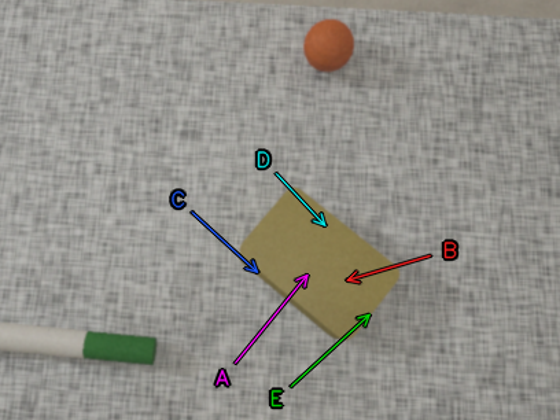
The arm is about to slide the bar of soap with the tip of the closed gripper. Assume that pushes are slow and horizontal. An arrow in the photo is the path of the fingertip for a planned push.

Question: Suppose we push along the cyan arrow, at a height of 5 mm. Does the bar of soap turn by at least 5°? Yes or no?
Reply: Yes
